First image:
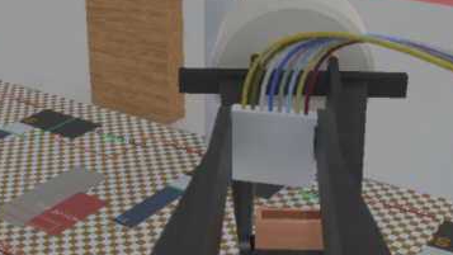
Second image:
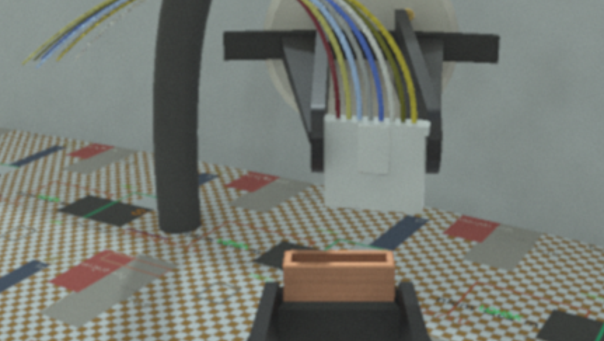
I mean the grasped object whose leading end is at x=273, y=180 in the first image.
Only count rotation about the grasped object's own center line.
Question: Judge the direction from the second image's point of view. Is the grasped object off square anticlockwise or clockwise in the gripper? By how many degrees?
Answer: Clockwise, 11 degrees
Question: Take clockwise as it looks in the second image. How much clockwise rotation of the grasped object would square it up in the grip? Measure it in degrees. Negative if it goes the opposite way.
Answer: -11
